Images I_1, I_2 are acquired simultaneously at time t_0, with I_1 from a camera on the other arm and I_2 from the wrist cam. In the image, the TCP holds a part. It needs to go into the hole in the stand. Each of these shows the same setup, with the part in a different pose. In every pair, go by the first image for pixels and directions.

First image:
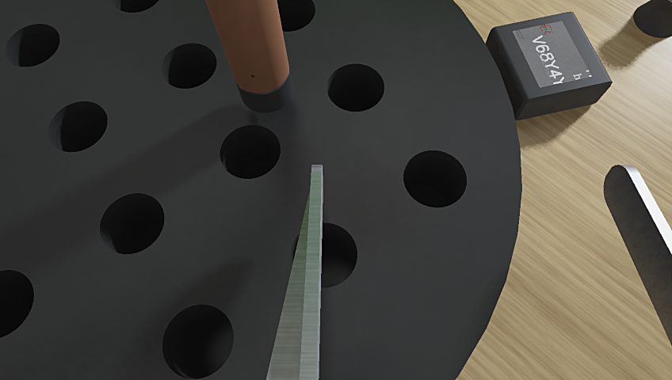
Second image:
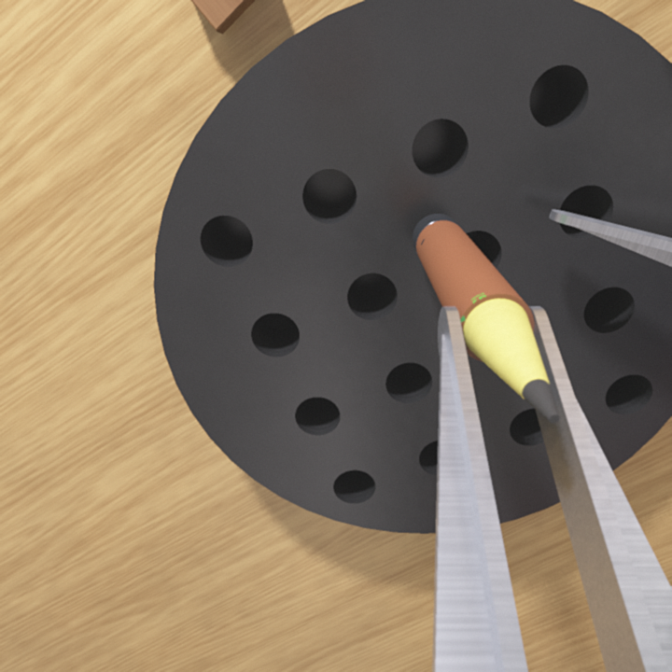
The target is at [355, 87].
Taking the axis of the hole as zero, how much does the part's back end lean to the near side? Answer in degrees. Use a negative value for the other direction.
0.0
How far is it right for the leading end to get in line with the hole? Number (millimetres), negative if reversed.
32.2
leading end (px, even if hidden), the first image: [267, 92]
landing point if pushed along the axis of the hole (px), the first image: [270, 102]

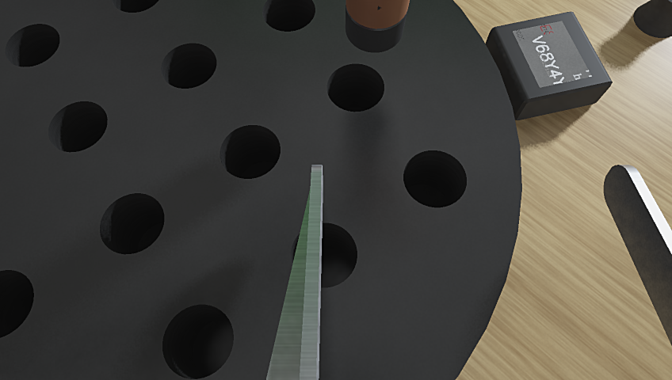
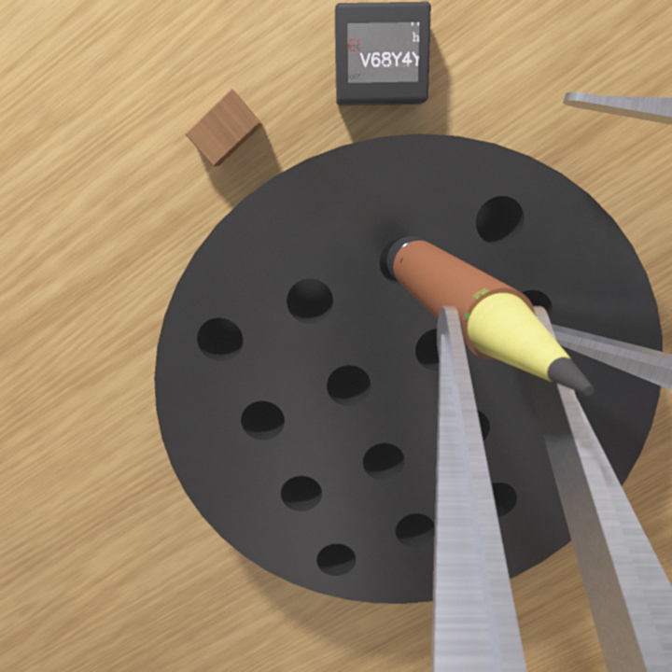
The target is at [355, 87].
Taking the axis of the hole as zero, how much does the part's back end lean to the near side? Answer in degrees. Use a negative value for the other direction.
4.9
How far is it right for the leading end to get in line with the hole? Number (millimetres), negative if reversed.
-5.4
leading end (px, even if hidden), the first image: [374, 29]
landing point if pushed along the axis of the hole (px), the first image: [370, 80]

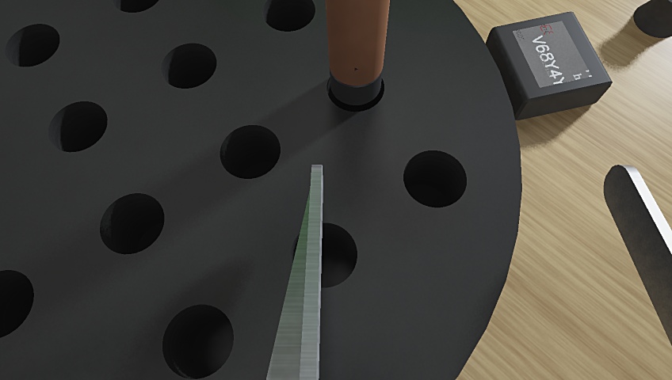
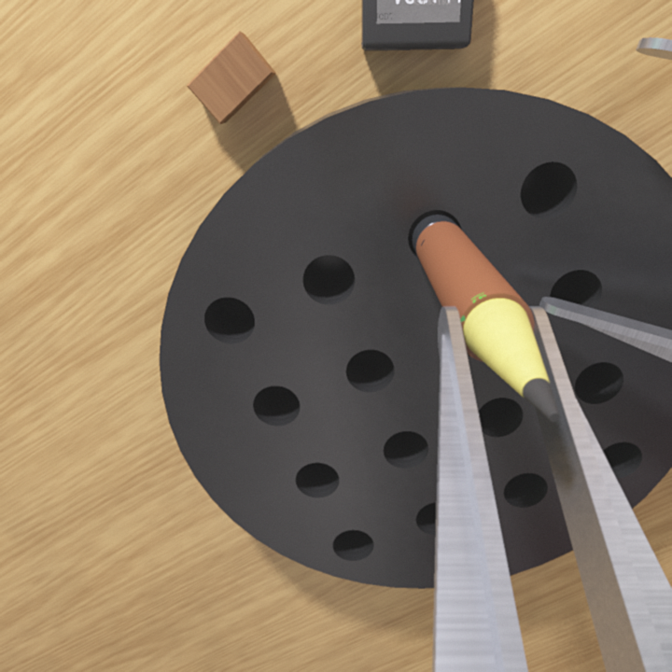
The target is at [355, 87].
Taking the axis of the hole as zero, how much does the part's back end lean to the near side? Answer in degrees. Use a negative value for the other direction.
0.0
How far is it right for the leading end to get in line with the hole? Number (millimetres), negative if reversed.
0.0
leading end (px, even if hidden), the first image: [355, 85]
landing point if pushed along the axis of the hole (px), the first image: [355, 87]
